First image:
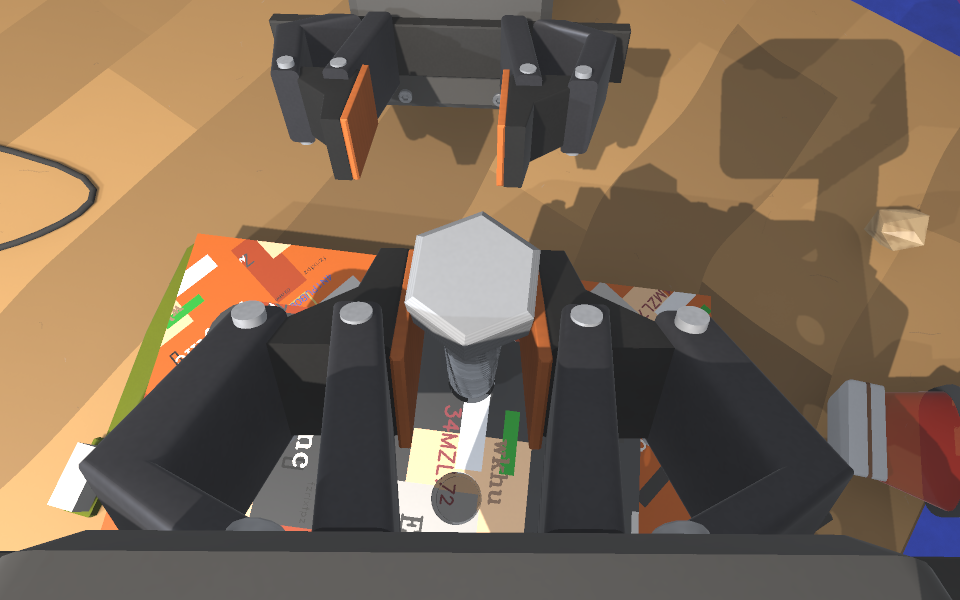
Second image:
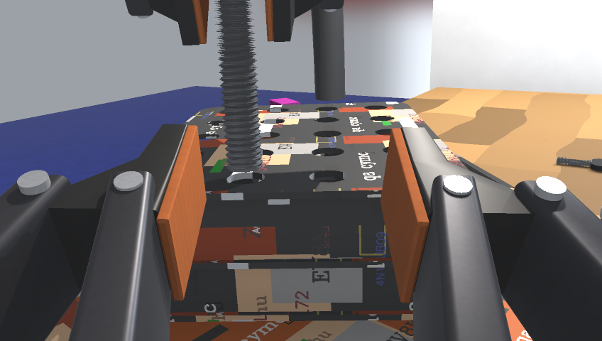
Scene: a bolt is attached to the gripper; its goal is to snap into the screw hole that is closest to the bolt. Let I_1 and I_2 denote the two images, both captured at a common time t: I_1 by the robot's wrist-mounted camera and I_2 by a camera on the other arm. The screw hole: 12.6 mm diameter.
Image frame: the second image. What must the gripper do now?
It's lined up and straight, so push it straight in.
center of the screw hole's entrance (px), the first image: (471,379)
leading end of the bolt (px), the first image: (471,376)
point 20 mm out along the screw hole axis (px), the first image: (472,361)
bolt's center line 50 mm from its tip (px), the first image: (473,316)
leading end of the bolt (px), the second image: (244,167)
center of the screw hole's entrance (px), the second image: (245,178)
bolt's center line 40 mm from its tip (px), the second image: (236,40)
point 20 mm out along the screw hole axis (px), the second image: (241,117)
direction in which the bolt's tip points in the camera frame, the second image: [0.03, 0.95, 0.30]
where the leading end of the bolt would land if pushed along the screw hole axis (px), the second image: (245,178)
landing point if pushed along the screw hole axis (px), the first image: (471,379)

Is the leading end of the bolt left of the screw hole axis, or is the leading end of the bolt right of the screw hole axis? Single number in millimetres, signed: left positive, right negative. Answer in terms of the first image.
0
